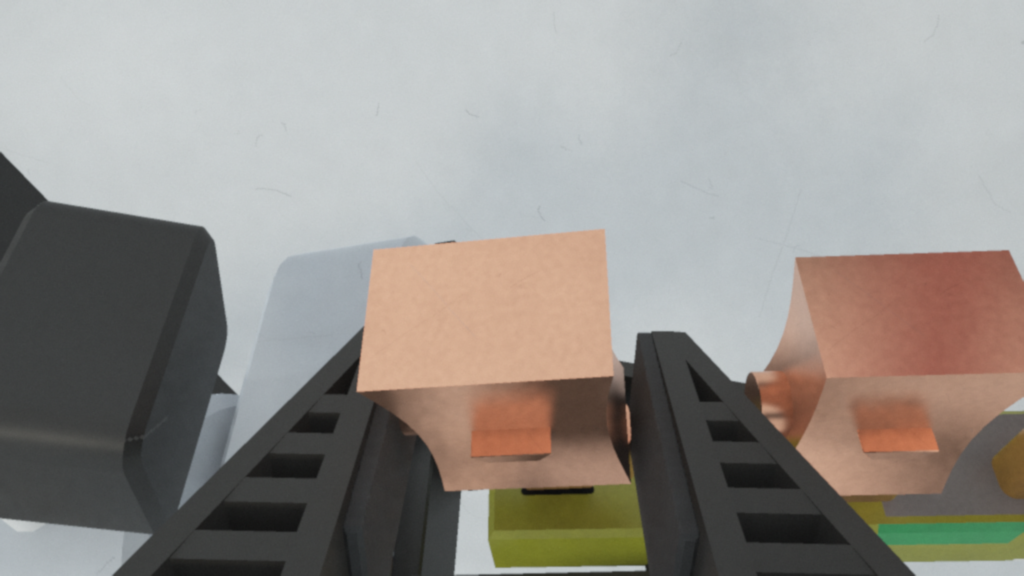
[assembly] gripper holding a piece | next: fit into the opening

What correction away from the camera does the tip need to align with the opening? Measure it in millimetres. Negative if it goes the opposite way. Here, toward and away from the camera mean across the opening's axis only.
-0.1

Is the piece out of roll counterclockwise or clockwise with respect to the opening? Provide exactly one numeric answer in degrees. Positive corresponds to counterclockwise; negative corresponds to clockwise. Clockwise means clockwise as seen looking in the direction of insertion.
-1

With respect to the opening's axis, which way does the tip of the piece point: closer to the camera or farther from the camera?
farther

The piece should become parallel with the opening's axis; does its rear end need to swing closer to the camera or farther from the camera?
farther

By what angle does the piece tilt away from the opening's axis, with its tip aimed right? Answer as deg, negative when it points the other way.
7

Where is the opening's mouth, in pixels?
(557, 485)

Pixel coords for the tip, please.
(559, 482)

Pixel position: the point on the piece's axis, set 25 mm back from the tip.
(536, 428)

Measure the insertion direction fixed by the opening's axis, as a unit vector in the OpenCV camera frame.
[0.06, 0.58, 0.81]

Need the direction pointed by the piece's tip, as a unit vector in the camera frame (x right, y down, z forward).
[0.18, 0.50, 0.85]

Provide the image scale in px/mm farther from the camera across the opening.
5.9

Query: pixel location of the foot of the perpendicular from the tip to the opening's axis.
(557, 483)

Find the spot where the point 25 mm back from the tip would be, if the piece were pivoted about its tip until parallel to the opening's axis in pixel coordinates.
(557, 411)

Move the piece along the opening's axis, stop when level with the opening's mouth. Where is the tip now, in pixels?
(559, 484)
